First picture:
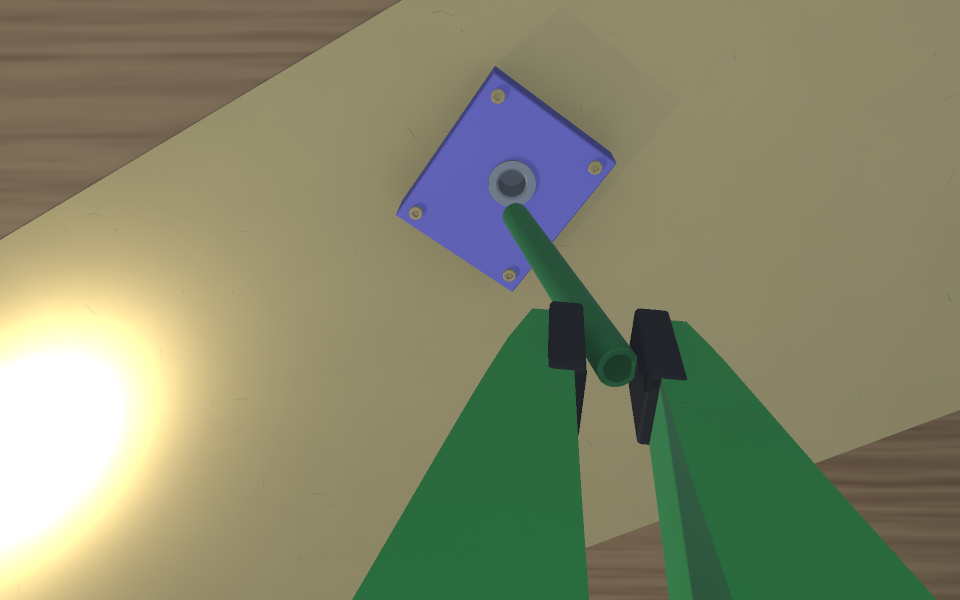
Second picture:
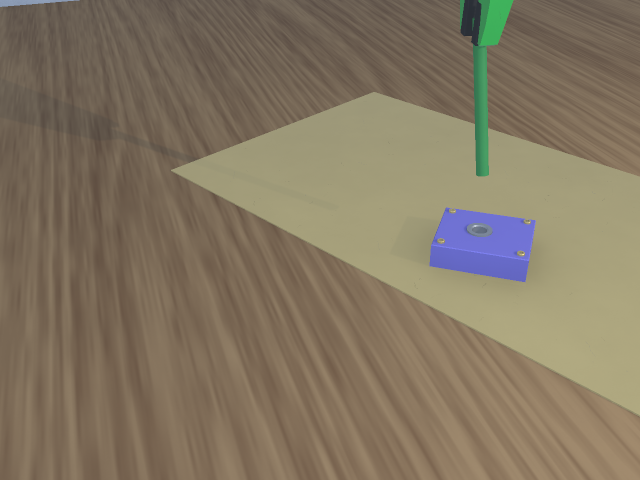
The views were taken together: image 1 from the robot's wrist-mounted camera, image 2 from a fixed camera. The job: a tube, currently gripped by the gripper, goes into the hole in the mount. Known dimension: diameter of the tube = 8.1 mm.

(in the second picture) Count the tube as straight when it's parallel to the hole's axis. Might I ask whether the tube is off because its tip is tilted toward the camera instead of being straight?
Yes

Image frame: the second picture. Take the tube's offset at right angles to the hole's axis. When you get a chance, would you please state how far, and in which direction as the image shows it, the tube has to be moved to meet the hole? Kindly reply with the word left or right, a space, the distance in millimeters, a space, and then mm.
right 2.2 mm

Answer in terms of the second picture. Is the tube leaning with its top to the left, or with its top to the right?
Top to the left

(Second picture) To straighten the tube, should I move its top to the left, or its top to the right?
Top to the right
